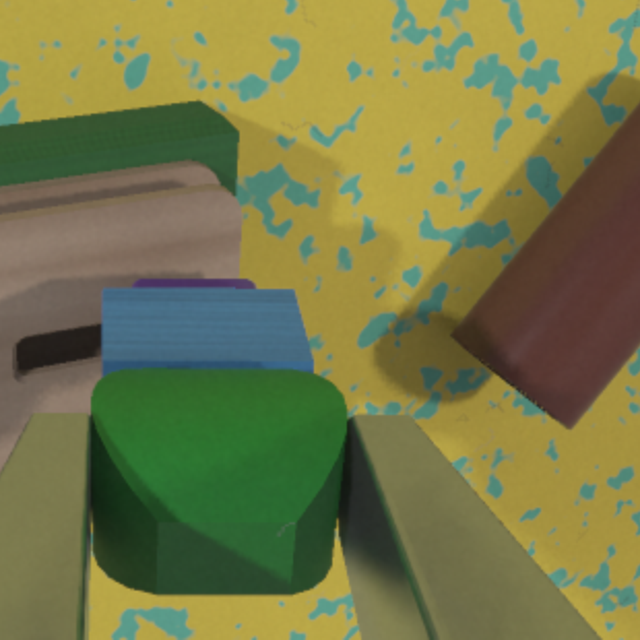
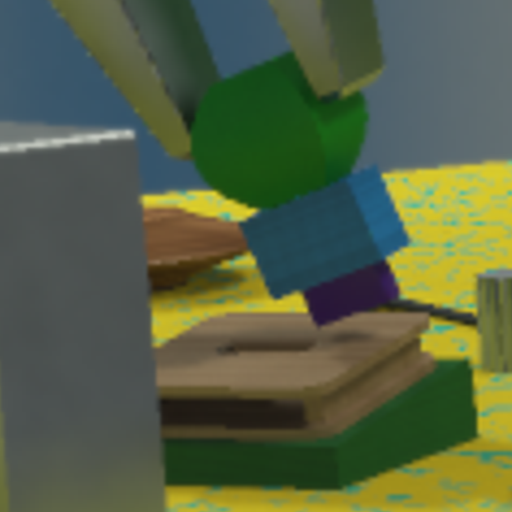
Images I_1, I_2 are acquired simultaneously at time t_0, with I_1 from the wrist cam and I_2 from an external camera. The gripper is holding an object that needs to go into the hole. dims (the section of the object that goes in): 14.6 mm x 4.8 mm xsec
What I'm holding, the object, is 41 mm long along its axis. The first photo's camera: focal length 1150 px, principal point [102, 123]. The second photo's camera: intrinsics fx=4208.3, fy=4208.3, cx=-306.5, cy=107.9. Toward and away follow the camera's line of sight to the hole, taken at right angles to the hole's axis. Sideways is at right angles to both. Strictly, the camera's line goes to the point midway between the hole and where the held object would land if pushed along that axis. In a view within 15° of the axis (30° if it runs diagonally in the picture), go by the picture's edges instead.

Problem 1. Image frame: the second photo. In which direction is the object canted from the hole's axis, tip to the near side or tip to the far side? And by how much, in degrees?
10° to the near side

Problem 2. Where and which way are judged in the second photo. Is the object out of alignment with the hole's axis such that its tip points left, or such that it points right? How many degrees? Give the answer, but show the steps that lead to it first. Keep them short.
Tip at [359, 311]
30 mm back along its center line: [280, 134]
If it were straight, that would be at [331, 124]
The difference has a component of 51.3 px left
At about 6.53 px/mm, that's 51.3 / 6.53 = 7.9 mm
Its tail end leans asin(7.9 / 30) = 15° that way, so its tip points right
Answer: 15° right

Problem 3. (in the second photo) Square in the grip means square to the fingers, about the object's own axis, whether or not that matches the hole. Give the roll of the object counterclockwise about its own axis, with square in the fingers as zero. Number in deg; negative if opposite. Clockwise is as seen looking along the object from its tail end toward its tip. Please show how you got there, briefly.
Across its tip, its midline runs from [323, 324] to [395, 297]
Square in the fingers, that would run from [323, 324] to [395, 297]
So it's rolled about 0°
Answer: 0
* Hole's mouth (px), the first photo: [80, 350]
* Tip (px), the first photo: [193, 295]
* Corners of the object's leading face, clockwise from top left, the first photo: [134, 278], [253, 278], [251, 312], [134, 311]
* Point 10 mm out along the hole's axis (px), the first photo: [105, 400]
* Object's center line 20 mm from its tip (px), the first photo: [206, 402]
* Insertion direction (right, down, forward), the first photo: [-0.30, -0.40, 0.87]
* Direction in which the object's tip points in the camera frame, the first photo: [0.01, -0.41, 0.91]
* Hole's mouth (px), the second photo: [266, 346]
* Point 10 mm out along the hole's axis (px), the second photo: [257, 284]
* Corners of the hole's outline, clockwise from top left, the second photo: [215, 351], [232, 341], [318, 341], [301, 351]
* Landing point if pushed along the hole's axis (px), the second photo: [362, 332]
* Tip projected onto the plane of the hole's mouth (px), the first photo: [182, 280]
